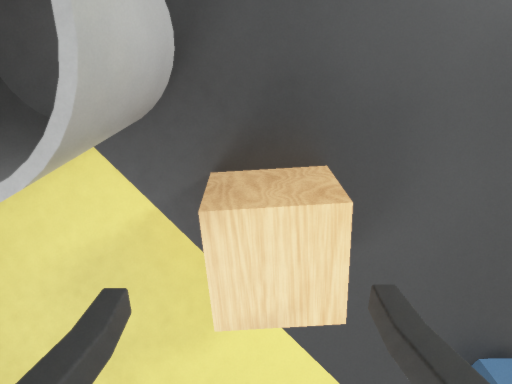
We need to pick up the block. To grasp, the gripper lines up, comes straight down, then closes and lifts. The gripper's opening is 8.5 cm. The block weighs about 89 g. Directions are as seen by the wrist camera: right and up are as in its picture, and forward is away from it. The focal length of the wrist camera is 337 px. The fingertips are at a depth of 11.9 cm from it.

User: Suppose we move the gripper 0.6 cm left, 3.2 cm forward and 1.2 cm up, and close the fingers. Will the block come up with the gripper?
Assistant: No.
